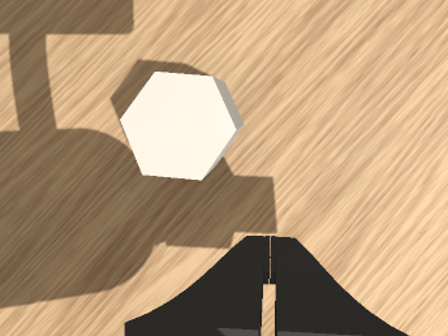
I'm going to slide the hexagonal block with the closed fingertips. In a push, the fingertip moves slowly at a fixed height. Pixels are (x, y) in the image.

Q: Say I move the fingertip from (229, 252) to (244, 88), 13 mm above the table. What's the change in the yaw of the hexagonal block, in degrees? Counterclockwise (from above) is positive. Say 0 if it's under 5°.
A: 50
